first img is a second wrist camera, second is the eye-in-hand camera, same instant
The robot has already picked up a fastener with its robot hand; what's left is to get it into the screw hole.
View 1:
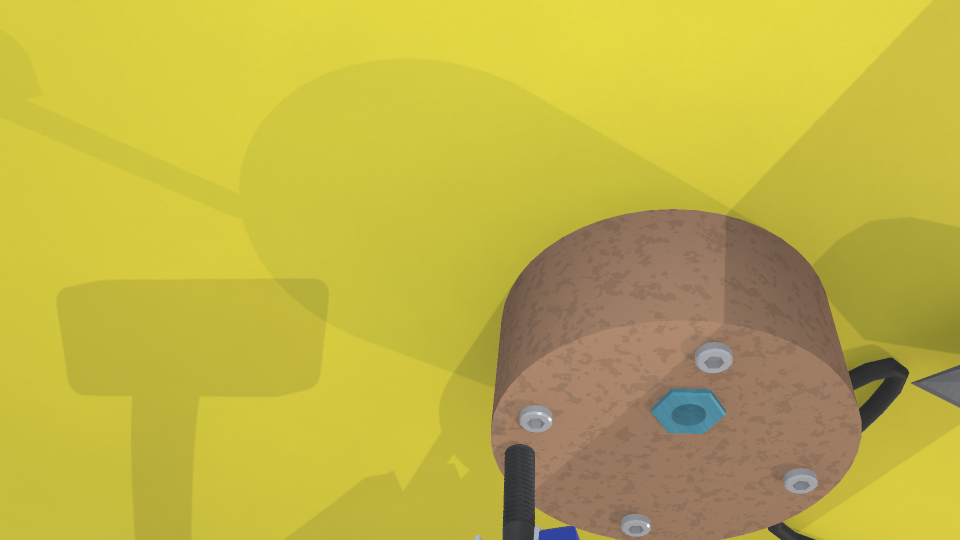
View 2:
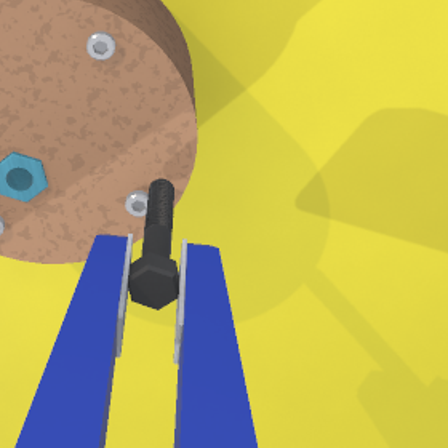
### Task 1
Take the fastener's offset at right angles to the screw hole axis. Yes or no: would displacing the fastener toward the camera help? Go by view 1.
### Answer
Yes
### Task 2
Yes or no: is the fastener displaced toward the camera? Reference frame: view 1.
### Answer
No
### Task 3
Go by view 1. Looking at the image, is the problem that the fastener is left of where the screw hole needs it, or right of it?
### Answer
It's left of it.
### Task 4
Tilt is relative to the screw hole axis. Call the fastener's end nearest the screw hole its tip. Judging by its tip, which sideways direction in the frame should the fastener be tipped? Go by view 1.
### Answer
Right
